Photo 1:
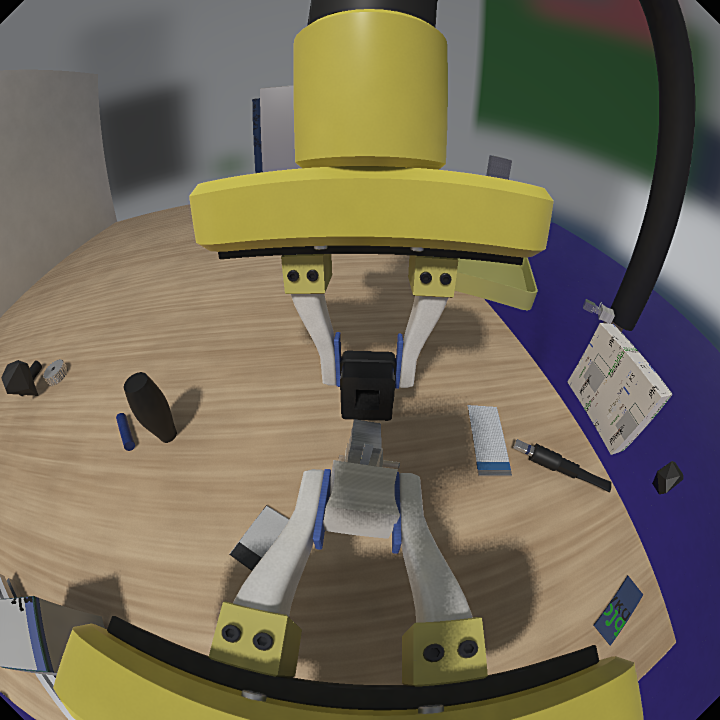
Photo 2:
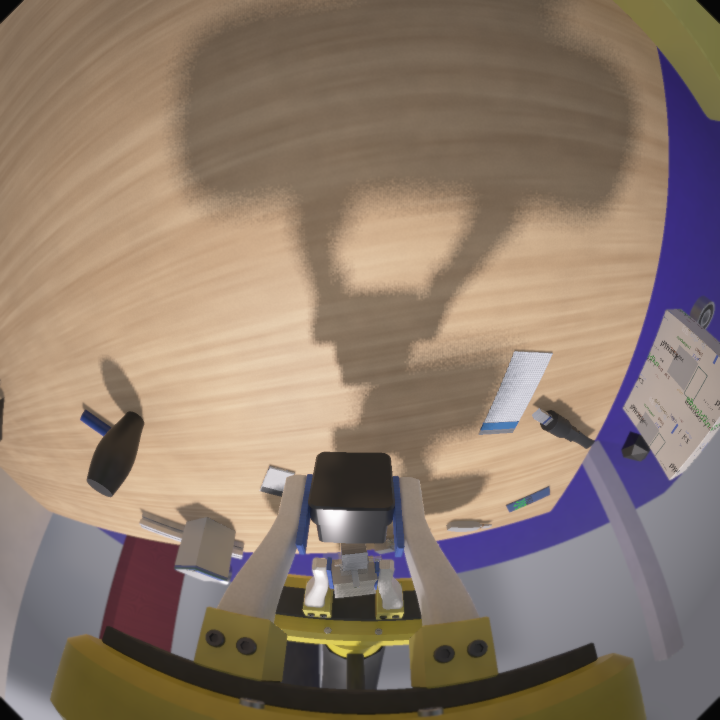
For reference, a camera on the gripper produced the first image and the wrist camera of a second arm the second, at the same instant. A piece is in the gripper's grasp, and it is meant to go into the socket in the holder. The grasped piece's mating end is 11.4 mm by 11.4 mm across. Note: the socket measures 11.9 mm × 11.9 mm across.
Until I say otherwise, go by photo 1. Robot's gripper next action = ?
Turn the piece 9° anticlockwise, as seen from its back end. Then push it straight in.
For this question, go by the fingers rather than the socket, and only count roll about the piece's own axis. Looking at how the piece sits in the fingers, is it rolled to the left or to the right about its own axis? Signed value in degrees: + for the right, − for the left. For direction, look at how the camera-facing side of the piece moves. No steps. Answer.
+9
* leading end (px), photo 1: (365, 430)
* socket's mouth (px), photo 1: (366, 400)
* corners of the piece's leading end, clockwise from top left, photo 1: (354, 419), (380, 423), (375, 442), (350, 438)
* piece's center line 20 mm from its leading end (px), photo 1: (362, 465)
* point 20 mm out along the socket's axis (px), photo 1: (365, 428)
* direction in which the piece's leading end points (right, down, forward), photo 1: [0.05, -0.47, 0.88]
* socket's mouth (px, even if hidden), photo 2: (352, 517)
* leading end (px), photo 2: (353, 544)
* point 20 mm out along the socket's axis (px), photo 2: (353, 542)
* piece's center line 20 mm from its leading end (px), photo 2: (353, 564)
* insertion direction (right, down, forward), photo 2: [0.01, -0.91, -0.42]
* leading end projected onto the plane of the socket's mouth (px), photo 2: (352, 517)
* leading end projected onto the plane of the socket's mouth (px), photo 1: (366, 400)
